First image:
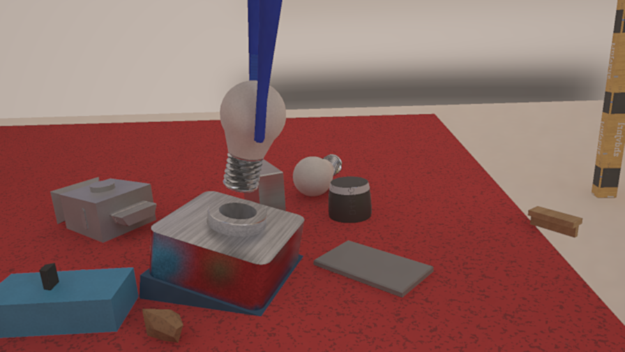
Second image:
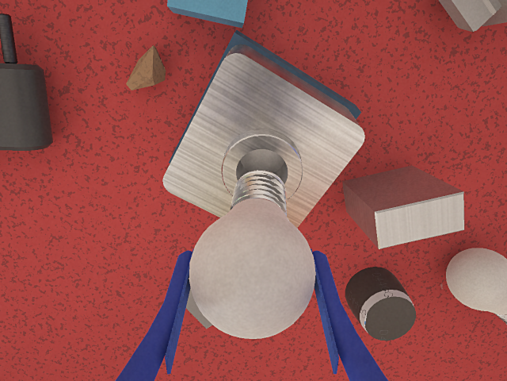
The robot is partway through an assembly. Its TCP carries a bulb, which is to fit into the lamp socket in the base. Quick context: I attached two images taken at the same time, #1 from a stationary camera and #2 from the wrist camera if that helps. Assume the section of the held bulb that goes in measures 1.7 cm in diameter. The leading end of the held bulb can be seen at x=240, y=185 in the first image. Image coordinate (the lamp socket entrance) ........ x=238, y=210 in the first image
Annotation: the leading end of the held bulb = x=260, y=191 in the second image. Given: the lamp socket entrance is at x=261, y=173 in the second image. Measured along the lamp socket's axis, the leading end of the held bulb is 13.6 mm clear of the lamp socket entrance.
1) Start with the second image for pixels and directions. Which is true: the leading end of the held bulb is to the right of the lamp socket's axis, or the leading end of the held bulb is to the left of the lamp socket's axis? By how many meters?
0.000 m
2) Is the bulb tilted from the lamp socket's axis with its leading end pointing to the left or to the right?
right
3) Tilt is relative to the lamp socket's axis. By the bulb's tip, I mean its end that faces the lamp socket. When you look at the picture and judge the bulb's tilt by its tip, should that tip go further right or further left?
The tip should go further left.
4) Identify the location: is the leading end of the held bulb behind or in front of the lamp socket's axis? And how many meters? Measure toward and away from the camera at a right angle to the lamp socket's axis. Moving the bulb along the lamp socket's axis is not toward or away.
0.000 m
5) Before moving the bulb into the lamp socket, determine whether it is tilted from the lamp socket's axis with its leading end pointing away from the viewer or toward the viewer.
toward
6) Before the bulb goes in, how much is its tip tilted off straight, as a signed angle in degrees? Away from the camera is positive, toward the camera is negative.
-3.3°
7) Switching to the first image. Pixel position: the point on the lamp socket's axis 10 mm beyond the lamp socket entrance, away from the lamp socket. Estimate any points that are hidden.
x=240, y=192
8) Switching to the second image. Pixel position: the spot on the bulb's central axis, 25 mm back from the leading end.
x=255, y=242
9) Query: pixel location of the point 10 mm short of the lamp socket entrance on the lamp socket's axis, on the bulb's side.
x=261, y=186
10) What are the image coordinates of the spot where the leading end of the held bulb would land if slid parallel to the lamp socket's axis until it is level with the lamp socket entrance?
x=261, y=173
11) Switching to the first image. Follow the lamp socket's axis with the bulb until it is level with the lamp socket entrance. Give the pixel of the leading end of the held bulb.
x=237, y=211
